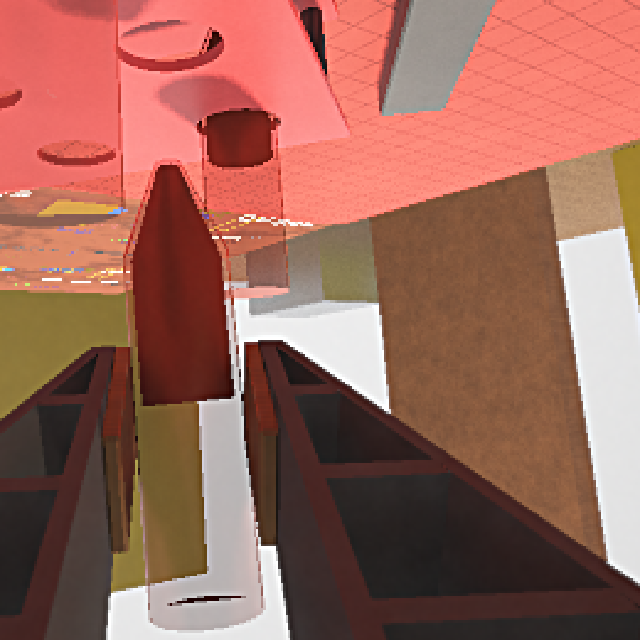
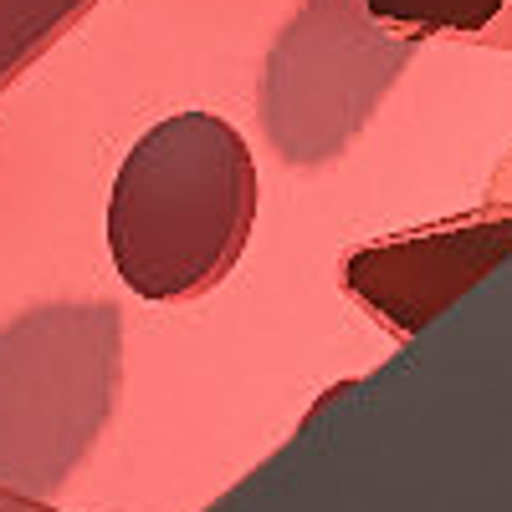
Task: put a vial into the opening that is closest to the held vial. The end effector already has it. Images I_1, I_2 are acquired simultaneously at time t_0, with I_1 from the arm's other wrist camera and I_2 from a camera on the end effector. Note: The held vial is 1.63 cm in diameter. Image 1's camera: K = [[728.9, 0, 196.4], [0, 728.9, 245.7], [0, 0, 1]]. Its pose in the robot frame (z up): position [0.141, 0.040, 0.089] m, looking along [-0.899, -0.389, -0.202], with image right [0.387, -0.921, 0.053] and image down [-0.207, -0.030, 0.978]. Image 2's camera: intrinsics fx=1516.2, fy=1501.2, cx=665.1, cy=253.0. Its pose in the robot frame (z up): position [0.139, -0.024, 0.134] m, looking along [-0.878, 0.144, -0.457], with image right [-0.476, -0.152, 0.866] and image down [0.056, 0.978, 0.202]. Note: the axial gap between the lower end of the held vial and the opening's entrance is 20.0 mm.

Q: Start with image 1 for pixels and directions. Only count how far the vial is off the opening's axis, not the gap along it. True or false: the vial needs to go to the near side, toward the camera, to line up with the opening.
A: False
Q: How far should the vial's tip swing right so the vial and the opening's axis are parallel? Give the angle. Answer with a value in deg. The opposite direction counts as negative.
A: +2
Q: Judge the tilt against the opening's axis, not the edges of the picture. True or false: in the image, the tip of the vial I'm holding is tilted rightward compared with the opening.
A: False
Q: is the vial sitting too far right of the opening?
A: no
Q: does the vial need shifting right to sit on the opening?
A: yes
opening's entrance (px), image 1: (169, 48)
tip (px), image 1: (167, 162)
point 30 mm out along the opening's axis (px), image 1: (178, 225)
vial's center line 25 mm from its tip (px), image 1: (181, 320)
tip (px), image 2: (351, 269)
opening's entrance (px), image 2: (186, 208)
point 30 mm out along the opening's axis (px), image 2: (448, 276)
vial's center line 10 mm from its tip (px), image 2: (444, 290)
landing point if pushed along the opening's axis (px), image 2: (182, 224)
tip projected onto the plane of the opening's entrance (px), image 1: (162, 45)
